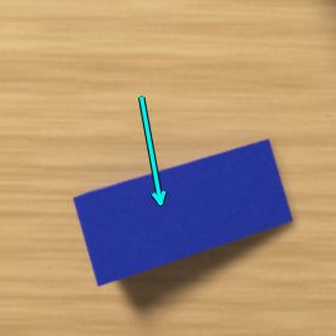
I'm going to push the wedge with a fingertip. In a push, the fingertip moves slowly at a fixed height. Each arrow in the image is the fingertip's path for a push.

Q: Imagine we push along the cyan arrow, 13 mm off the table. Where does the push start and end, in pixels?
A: From (141, 98) to (160, 203)

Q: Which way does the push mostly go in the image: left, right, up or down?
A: down

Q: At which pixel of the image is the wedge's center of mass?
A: (163, 215)

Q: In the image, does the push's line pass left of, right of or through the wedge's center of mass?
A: Through it

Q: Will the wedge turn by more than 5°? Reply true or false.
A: false
